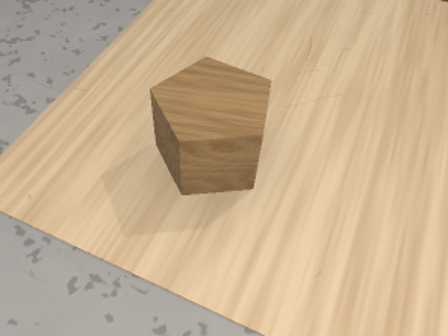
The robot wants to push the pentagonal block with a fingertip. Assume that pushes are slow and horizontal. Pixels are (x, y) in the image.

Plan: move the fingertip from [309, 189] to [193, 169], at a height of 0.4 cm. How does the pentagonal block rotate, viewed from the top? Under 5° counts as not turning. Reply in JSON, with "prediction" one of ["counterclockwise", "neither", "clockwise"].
{"prediction": "clockwise"}

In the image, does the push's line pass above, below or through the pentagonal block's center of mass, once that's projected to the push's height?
Below it

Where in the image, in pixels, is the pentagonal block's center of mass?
[212, 128]

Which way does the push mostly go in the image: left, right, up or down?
left
